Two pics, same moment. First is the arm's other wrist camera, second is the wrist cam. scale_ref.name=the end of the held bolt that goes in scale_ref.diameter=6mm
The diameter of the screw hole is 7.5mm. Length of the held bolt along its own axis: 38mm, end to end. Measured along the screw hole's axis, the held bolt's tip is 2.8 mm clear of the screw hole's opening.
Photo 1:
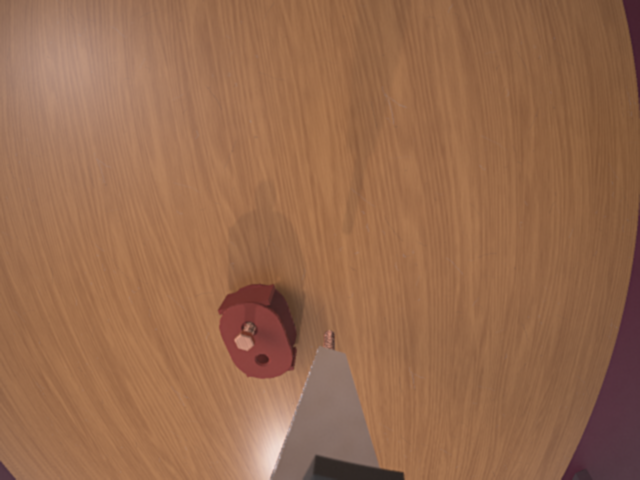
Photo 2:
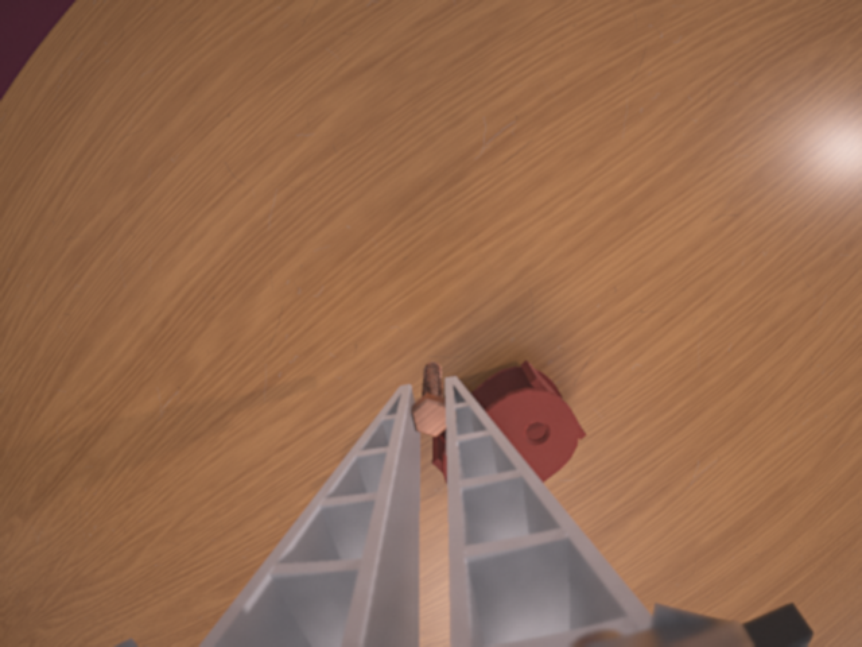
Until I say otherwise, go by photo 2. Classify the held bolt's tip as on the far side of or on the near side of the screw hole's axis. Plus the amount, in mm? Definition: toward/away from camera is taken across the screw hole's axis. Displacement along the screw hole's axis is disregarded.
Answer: Near side, 33.3 mm

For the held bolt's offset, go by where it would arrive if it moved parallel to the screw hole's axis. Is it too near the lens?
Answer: Yes

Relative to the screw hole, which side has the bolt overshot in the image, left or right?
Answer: Left

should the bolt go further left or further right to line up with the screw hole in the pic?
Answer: further right

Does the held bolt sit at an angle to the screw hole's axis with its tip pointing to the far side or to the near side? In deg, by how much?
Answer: 0°
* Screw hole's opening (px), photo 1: [262, 360]
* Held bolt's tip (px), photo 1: [329, 334]
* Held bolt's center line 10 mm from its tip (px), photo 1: [329, 344]
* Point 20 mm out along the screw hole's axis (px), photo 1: [256, 381]
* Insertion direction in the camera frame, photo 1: [0.03, -0.32, 0.95]
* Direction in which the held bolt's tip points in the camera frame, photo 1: [0.03, -0.32, 0.95]
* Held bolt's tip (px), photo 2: [432, 370]
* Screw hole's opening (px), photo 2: [536, 433]
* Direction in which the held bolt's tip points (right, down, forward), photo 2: [0.01, -0.25, 0.97]
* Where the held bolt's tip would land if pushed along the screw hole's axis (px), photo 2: [432, 367]
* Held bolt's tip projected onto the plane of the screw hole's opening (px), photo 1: [329, 331]
